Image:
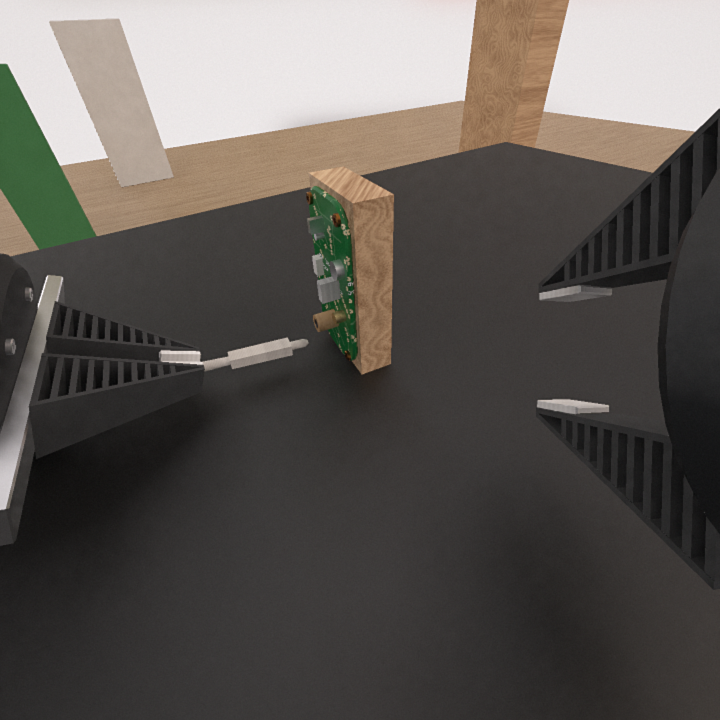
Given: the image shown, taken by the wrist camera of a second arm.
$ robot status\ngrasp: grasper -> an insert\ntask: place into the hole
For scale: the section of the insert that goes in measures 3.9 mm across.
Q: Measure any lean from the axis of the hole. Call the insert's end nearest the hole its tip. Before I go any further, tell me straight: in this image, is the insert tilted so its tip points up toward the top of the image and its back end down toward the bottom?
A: No
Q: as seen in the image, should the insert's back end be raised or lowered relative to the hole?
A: it should be lowered.
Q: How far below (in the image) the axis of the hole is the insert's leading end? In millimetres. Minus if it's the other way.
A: 7.0
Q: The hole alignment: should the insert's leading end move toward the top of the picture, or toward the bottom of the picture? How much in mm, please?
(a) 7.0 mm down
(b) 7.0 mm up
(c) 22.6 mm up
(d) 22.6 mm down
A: b
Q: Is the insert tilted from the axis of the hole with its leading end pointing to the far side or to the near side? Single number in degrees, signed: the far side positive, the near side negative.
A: 0
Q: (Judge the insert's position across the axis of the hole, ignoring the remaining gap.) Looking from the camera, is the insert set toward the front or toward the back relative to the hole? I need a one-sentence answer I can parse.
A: It is set toward the back.
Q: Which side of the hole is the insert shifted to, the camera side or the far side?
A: The far side, 5.8 mm.
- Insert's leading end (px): (307, 342)
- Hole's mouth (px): (316, 323)
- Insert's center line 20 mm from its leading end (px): (265, 351)
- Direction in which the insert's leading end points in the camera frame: [0.92, -0.25, 0.30]
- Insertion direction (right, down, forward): [0.90, -0.32, 0.30]
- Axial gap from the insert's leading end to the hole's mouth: 5.3 mm
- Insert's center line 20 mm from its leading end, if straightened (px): (266, 355)
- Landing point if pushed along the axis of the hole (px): (318, 338)
